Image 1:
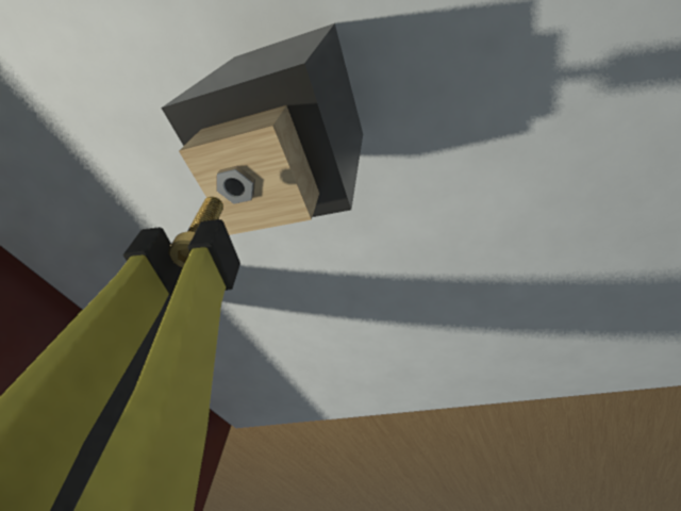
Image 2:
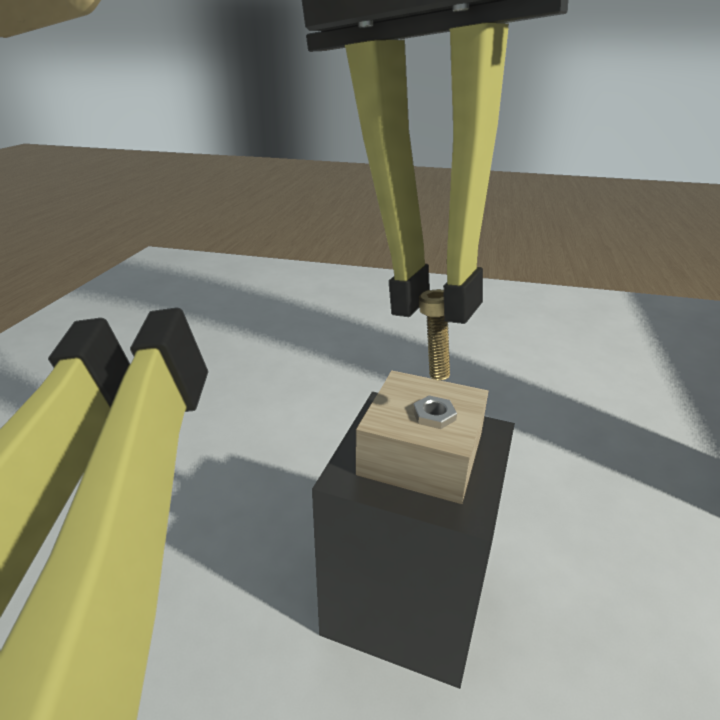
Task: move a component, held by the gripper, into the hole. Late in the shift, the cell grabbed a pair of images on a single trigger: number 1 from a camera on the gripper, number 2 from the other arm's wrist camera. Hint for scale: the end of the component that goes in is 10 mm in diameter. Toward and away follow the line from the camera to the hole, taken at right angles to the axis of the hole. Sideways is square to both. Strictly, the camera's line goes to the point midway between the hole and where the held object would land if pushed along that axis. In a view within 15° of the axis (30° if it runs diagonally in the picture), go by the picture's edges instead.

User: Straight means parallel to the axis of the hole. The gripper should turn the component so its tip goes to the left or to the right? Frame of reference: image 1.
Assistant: So the tip goes to the right.
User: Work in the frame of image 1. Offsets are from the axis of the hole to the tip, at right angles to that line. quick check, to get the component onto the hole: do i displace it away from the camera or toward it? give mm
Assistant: away from the camera, 1.2 mm
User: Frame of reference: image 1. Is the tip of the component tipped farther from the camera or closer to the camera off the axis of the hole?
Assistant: farther
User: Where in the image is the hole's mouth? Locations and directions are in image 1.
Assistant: [234, 187]
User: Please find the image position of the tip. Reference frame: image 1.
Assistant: [214, 204]
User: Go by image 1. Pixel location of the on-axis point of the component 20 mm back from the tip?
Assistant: [202, 227]
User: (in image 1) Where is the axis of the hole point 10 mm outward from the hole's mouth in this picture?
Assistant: [228, 197]
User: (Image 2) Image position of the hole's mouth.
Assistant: [435, 407]
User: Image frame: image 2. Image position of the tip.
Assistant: [439, 375]
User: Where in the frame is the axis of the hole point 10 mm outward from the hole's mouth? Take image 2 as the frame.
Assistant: [436, 391]
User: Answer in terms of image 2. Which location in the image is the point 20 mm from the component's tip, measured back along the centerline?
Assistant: [438, 338]
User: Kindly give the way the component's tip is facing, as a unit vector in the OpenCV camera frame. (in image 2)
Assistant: [0.11, 0.87, 0.48]
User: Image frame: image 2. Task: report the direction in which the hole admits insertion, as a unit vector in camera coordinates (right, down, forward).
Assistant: [-0.01, 0.85, 0.52]
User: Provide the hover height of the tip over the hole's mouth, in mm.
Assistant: 22.1
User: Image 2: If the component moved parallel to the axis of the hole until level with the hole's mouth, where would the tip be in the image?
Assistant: [435, 412]
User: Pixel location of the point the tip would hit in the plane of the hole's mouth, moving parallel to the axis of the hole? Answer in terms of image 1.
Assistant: [229, 182]
